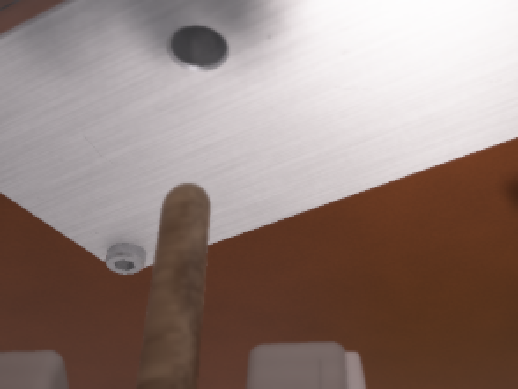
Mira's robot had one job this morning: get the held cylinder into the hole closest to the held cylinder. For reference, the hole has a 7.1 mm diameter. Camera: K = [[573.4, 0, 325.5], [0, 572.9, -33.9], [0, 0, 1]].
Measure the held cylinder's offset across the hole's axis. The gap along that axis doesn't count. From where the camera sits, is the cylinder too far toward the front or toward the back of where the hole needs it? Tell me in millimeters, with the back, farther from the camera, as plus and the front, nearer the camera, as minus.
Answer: +6.9 mm

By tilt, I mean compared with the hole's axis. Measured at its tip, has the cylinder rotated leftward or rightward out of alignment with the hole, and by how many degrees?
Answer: Leftward, 4.2°

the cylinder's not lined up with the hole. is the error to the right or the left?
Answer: to the right

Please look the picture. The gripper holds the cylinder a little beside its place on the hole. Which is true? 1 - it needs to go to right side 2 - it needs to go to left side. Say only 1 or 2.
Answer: 2
